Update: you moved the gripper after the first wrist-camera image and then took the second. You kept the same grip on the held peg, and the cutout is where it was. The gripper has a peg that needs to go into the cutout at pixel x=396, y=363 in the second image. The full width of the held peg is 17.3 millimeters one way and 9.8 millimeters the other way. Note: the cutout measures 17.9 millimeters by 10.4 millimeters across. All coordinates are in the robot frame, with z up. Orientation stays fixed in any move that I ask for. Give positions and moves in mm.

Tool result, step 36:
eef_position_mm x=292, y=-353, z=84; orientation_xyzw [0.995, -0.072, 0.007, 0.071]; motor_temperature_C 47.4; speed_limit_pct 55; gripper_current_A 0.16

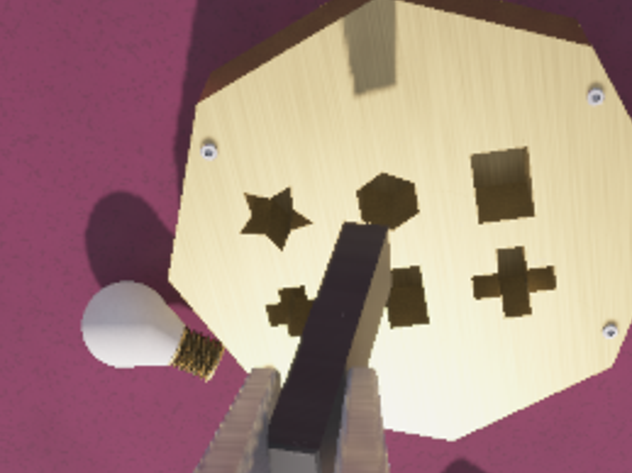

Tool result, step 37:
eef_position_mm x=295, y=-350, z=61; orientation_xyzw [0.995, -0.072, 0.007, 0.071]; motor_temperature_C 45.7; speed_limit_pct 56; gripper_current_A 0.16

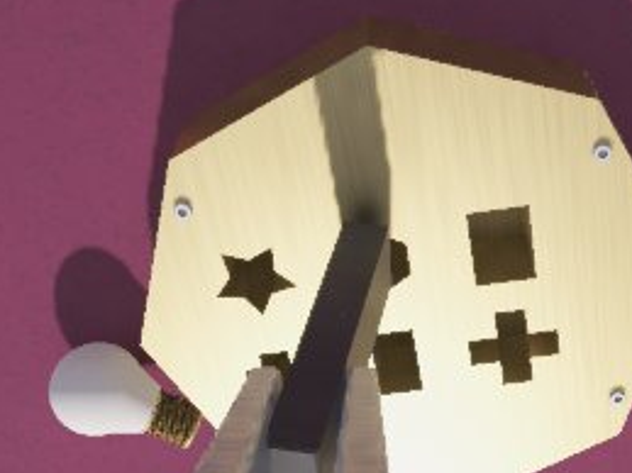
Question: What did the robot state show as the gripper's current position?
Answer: x=295, y=-350, z=61
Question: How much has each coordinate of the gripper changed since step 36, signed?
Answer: x=3, y=3, z=-23
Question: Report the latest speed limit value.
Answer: 56%
